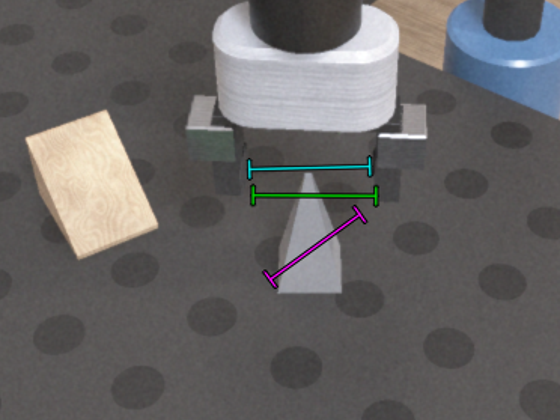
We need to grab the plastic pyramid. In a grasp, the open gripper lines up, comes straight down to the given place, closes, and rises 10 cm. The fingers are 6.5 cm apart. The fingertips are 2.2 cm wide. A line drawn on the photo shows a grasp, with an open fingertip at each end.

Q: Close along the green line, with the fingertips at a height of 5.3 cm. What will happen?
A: It's held firmly, and lifts cleanly.
